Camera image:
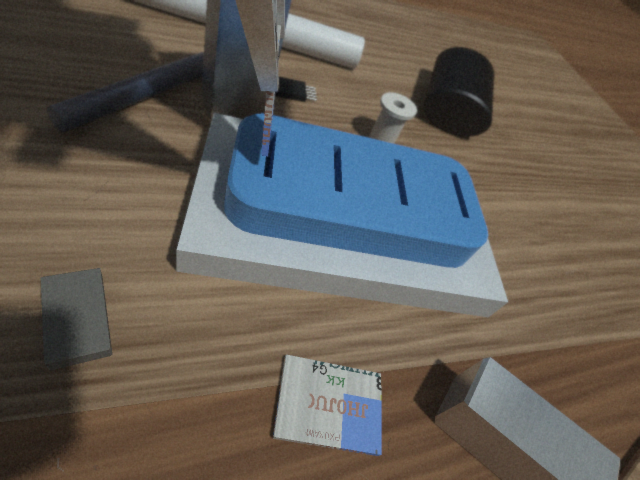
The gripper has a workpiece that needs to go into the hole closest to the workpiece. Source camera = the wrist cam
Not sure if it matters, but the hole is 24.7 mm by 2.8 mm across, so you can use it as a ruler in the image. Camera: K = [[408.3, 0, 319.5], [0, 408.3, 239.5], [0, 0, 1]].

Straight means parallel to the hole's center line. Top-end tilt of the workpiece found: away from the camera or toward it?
The top end is tilted 4° away from the camera.

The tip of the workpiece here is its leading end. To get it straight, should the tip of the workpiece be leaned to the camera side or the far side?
Lean it 4° to the far side.

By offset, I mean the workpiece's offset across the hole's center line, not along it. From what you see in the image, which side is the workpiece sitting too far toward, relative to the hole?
The left

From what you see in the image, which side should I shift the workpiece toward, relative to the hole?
The right

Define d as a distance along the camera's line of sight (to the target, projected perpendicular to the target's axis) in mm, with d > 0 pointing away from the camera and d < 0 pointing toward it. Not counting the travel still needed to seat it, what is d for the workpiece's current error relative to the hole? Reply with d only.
1.8

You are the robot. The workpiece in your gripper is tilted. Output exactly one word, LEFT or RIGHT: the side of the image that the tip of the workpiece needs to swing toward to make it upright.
LEFT

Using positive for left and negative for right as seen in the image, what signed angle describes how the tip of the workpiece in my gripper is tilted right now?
-6°
